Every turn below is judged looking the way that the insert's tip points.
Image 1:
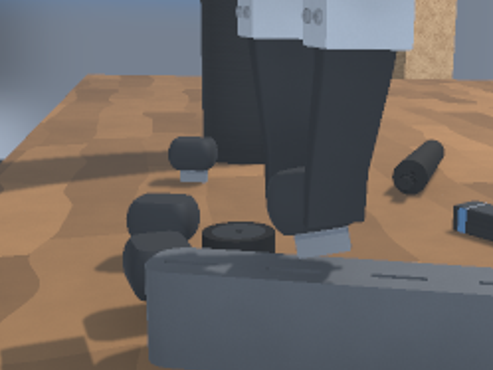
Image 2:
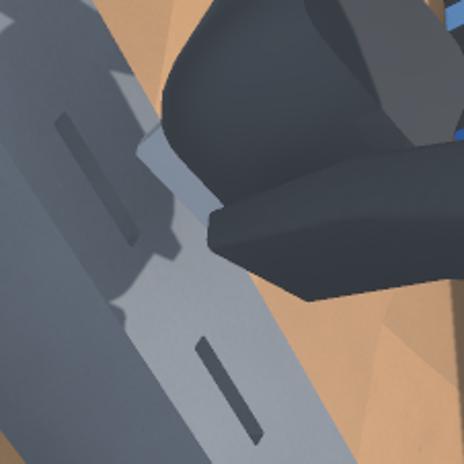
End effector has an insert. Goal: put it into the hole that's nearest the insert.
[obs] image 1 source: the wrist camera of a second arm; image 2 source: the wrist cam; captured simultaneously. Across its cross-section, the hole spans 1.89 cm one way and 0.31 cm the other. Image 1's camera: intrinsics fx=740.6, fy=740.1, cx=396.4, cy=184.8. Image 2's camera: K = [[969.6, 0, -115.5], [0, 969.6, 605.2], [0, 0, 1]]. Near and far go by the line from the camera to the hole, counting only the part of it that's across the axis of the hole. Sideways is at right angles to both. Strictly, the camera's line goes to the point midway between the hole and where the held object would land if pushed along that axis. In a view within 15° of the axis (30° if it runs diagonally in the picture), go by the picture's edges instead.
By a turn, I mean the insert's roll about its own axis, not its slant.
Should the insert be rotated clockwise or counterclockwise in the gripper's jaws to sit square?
counterclockwise
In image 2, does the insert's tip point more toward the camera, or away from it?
away
